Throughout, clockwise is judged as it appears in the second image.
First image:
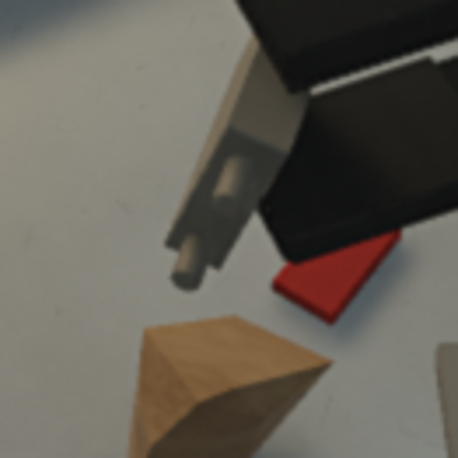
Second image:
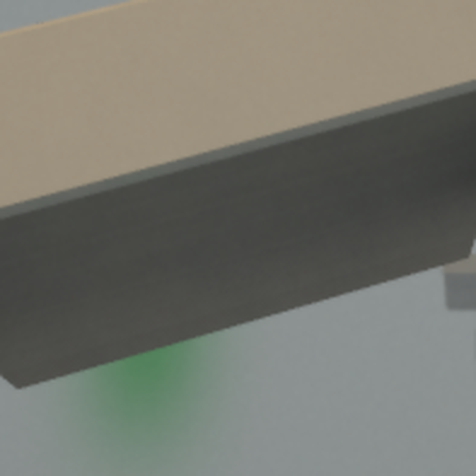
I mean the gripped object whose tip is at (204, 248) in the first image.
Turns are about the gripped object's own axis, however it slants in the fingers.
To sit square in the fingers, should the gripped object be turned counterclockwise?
No
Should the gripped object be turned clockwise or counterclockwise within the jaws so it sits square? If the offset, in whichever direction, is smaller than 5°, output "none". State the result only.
Clockwise
